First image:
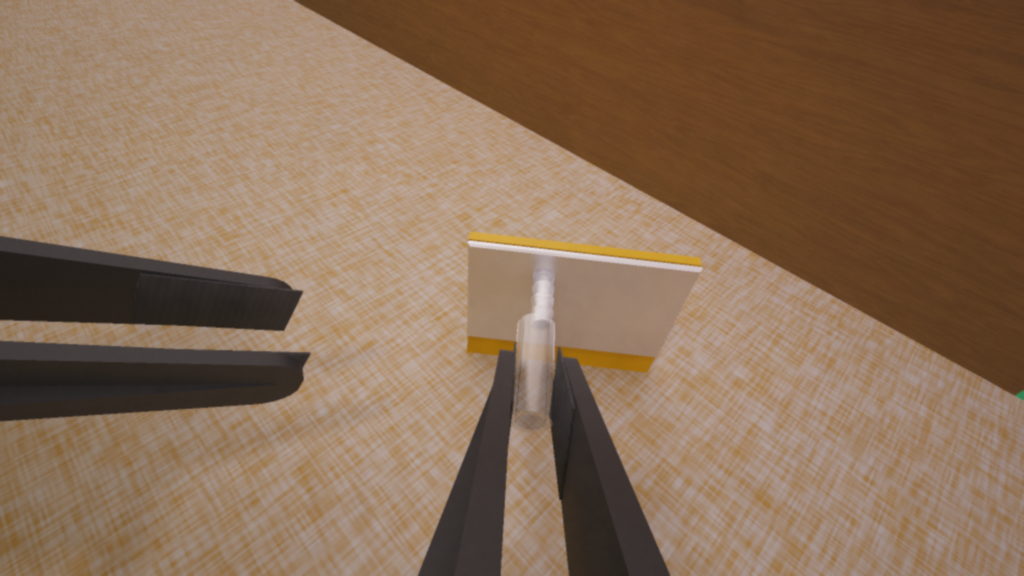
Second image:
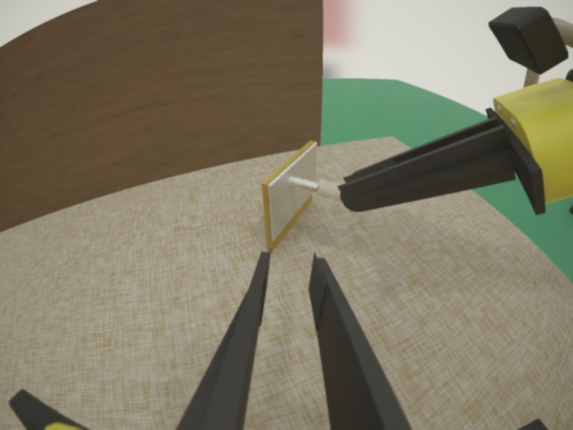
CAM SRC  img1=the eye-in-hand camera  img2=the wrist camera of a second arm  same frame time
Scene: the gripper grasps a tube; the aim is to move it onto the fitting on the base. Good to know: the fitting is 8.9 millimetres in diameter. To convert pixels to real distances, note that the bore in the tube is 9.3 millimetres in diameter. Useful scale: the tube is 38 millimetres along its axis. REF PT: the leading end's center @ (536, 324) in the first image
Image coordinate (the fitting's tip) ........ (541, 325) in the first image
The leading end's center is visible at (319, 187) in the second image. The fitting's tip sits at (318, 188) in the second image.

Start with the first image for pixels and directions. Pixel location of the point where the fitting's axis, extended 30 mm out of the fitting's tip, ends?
(537, 396)

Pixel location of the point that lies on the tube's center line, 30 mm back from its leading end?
(531, 397)

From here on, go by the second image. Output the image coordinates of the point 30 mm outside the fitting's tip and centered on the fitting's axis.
(352, 197)

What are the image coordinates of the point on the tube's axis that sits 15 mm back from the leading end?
(337, 192)

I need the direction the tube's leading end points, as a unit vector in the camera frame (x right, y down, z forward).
[-0.87, -0.29, 0.40]

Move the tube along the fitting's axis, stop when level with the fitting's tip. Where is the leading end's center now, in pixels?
(317, 186)

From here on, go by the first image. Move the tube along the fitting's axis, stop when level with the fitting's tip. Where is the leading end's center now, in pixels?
(536, 320)

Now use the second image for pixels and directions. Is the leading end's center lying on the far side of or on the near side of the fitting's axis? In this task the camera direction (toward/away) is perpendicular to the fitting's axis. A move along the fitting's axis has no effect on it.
near side

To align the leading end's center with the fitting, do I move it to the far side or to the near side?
far side

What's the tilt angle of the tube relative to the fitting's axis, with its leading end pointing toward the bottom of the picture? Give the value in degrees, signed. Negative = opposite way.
0

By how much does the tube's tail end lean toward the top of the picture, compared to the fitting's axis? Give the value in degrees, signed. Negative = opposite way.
0

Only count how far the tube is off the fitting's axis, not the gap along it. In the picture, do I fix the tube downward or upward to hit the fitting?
Fix it downward in the picture.
